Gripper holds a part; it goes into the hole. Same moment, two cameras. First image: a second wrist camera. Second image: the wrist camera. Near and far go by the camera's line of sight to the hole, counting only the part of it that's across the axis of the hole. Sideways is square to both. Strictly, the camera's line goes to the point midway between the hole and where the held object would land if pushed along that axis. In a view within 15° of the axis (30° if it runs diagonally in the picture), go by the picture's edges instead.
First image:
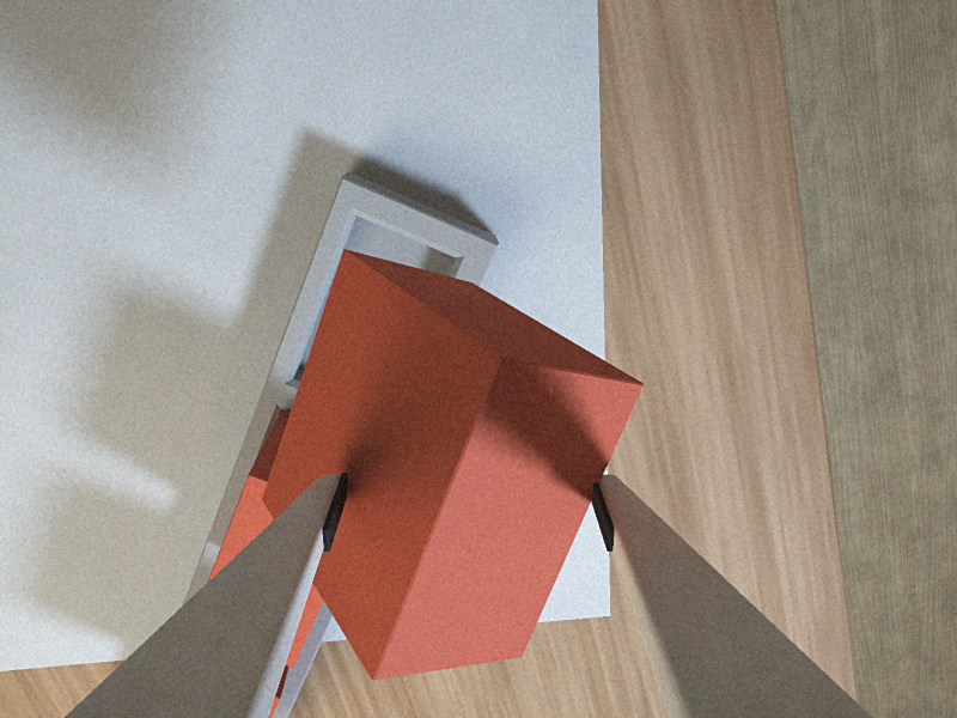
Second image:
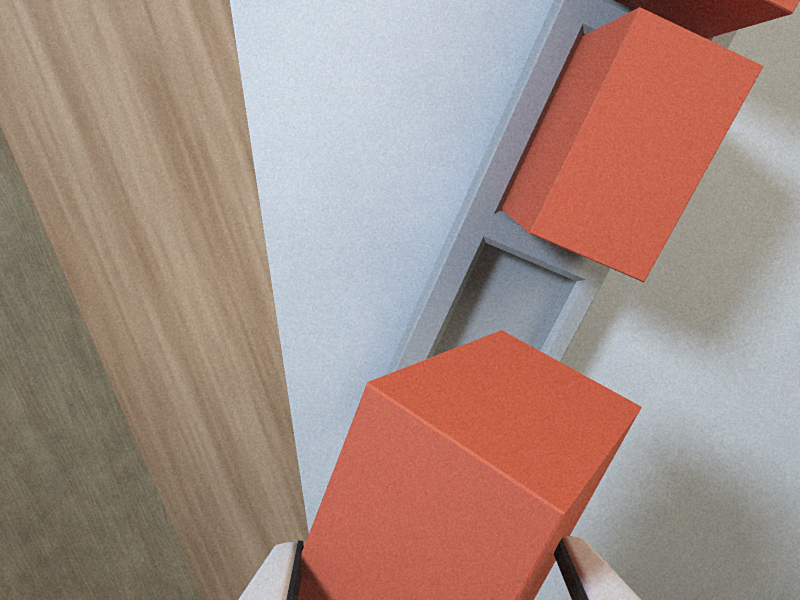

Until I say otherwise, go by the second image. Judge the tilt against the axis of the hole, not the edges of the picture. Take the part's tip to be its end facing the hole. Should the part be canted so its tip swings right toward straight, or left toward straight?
Left
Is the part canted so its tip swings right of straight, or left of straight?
Right
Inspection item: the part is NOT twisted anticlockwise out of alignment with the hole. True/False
False
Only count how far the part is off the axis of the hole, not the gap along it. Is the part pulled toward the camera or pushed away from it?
pushed
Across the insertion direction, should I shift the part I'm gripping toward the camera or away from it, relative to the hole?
I should shift it toward the camera.
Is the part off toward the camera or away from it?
away
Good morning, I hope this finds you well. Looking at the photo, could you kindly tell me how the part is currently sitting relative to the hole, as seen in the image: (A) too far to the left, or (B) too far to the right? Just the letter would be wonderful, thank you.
A
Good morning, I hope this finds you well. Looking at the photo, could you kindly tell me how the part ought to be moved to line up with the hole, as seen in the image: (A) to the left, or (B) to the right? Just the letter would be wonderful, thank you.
B
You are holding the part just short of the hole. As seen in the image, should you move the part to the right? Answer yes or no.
Yes
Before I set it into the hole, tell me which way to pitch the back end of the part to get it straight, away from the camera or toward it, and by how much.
Away from the camera by 20°
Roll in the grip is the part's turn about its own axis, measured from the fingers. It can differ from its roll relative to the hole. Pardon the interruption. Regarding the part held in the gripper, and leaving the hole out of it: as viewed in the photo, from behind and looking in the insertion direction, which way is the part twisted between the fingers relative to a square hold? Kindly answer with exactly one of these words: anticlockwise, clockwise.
clockwise
